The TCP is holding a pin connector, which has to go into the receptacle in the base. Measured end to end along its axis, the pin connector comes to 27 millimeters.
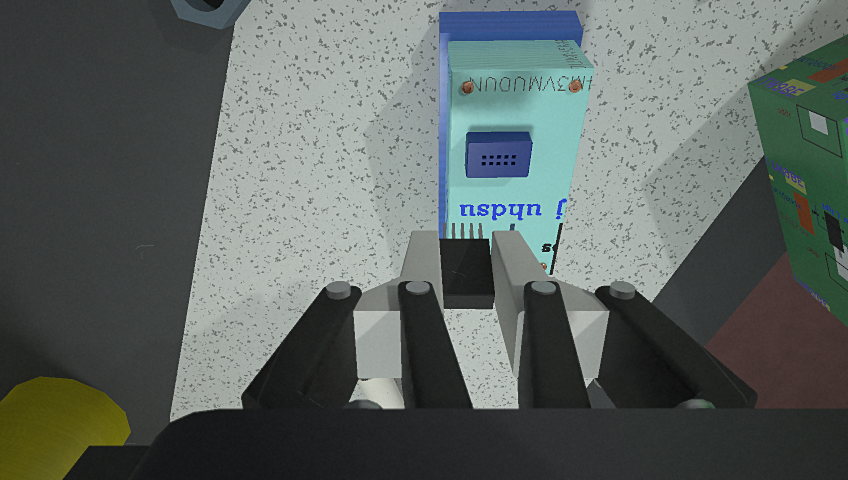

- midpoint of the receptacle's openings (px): [498, 160]
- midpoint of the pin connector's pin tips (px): [462, 226]
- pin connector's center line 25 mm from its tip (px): [466, 297]
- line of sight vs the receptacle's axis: 31 degrees
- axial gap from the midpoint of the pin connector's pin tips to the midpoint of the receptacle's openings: 36.5 mm
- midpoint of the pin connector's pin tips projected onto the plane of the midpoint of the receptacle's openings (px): [456, 162]

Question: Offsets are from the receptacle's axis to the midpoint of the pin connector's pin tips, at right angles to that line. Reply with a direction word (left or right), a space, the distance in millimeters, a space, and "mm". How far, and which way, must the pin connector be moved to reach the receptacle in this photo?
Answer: right 14.5 mm

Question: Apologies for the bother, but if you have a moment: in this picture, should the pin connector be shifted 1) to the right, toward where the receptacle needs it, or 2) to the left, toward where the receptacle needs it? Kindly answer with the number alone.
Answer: 1

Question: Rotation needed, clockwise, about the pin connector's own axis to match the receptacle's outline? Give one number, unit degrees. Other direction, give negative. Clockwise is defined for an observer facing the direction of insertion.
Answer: -1

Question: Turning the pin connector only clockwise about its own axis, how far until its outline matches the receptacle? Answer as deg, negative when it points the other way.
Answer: -1

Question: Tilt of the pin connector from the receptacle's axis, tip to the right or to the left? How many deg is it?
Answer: right, 2 degrees

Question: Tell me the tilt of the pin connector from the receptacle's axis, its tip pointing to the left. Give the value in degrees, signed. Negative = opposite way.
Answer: -2

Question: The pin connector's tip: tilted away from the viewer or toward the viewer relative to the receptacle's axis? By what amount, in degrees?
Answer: toward, 7 degrees

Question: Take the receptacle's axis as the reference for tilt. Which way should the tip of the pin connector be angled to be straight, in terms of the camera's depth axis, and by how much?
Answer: Away from the camera, 7°
